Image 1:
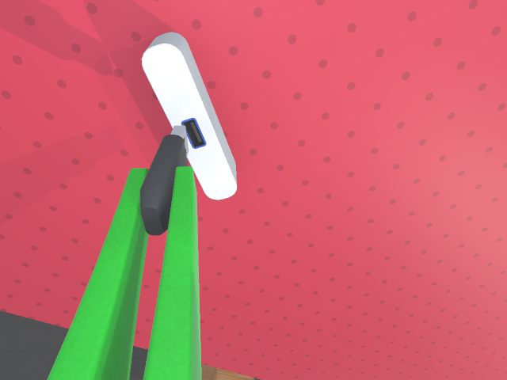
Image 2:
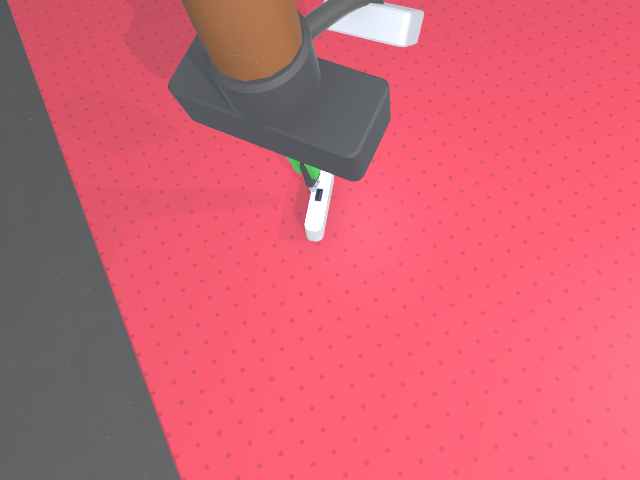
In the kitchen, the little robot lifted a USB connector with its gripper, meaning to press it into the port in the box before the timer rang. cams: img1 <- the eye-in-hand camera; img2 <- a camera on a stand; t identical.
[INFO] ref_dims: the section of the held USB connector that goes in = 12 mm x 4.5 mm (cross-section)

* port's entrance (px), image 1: (194, 133)
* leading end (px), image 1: (181, 138)
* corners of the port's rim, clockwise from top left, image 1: (182, 122), (193, 119), (205, 144), (194, 147)
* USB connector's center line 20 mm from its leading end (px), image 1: (171, 167)
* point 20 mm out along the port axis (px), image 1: (190, 157)
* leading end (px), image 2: (315, 186)
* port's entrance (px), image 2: (318, 194)
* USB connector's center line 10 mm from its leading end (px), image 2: (313, 180)
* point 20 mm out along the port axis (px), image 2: (317, 182)
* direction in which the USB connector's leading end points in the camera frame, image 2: [0.15, 0.45, 0.88]
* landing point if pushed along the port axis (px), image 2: (315, 191)
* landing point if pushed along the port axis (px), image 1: (183, 129)

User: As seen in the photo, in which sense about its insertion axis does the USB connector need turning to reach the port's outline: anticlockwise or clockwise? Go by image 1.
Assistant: anticlockwise

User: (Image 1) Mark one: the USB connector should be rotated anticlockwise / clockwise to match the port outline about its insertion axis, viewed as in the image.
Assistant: anticlockwise

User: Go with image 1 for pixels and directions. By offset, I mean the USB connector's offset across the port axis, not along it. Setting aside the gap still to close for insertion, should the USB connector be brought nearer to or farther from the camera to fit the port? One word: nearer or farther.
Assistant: farther

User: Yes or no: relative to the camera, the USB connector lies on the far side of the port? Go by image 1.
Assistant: No

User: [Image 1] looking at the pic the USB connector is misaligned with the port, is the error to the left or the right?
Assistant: to the left

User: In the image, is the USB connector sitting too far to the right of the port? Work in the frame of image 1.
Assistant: No

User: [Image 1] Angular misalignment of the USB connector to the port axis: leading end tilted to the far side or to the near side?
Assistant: near side

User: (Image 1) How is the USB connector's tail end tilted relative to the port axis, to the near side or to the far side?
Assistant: far side

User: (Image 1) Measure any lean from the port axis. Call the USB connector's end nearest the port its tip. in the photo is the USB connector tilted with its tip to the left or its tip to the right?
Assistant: right

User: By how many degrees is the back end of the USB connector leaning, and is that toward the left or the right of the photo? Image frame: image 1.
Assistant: 4°, toward the left.
